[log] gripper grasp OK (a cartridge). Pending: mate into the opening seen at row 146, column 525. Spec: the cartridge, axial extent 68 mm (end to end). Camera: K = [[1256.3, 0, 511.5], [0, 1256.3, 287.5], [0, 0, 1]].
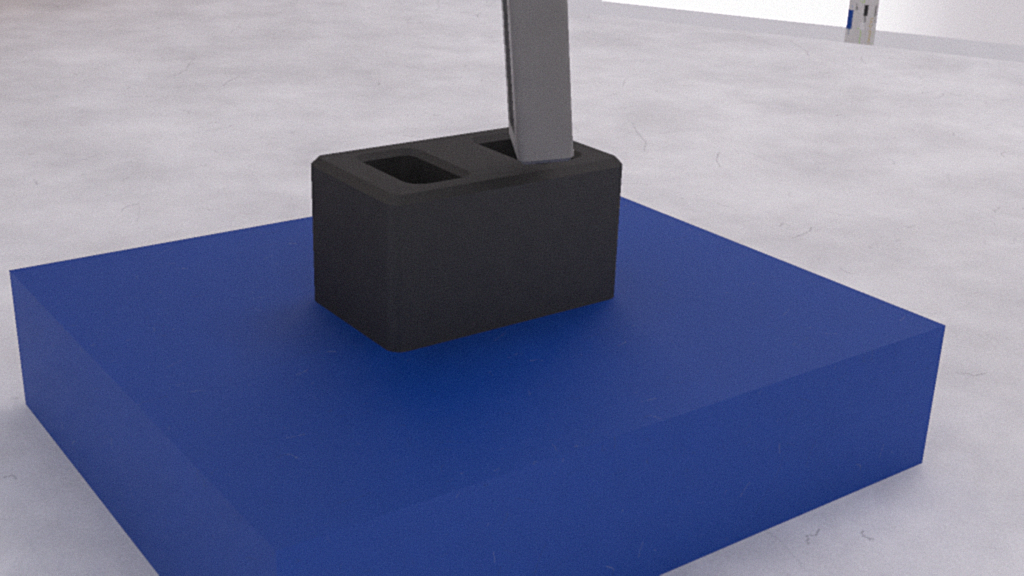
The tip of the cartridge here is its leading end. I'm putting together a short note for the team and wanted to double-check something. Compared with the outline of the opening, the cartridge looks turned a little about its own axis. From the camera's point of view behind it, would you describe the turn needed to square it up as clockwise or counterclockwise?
Counterclockwise
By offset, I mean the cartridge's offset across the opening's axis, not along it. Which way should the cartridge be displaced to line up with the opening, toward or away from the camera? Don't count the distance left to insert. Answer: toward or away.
away
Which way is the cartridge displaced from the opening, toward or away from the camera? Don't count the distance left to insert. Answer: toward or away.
toward
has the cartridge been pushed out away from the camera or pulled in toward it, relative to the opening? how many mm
pulled in toward the camera, 22.1 mm
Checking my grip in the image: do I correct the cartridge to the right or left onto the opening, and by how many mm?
Left, 3.5 mm
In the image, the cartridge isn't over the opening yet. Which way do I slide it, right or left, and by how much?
Left, 3.5 mm
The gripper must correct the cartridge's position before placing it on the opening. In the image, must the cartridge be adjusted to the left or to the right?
To the left
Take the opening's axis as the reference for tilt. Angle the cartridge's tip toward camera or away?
toward
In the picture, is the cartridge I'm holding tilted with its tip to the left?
No
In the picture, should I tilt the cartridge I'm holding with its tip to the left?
Yes
